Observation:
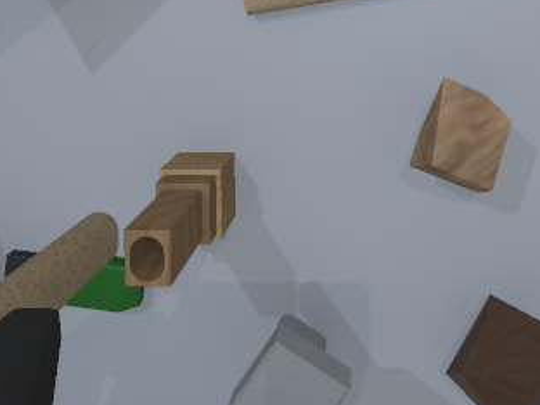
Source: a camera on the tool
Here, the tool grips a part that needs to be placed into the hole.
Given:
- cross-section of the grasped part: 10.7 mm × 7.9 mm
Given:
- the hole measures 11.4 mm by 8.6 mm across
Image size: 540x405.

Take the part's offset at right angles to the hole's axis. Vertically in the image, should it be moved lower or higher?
Lower
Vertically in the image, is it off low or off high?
High
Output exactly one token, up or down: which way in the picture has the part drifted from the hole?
up
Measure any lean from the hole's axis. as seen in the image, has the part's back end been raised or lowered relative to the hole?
it's been raised.
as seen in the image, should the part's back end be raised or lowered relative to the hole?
it should be lowered.
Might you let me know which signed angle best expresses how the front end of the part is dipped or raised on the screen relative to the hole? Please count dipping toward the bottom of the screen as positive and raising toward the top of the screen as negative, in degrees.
+3°
